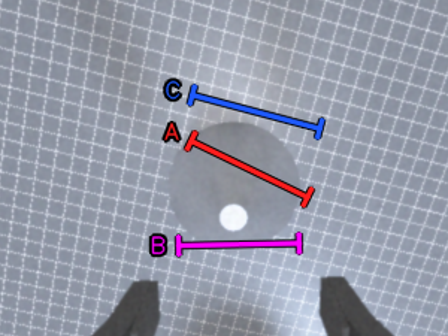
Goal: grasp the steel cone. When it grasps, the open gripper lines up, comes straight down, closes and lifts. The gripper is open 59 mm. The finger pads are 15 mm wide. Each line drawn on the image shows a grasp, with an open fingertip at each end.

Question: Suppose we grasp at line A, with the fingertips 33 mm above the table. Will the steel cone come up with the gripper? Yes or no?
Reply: No
